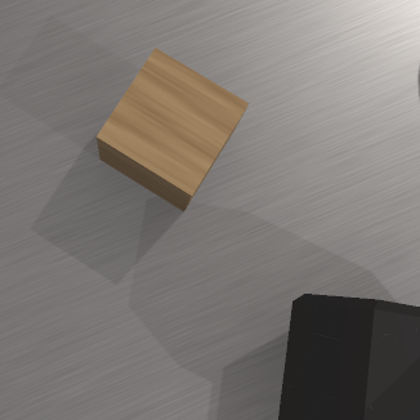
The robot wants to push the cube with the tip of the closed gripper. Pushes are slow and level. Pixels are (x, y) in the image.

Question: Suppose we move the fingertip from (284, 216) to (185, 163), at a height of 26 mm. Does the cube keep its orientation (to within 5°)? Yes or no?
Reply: No
